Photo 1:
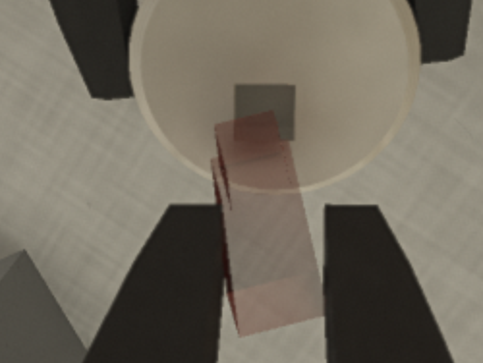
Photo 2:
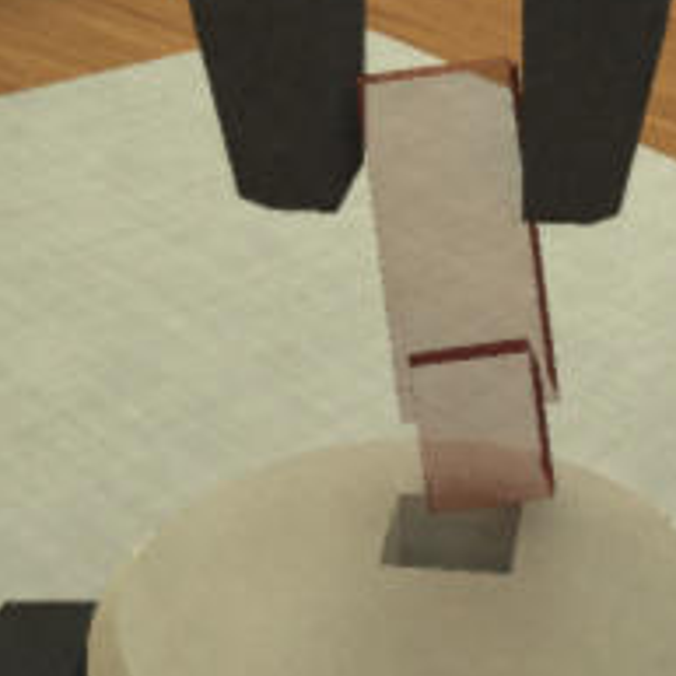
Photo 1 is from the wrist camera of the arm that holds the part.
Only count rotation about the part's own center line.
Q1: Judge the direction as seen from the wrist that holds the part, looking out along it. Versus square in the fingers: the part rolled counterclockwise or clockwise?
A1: counterclockwise
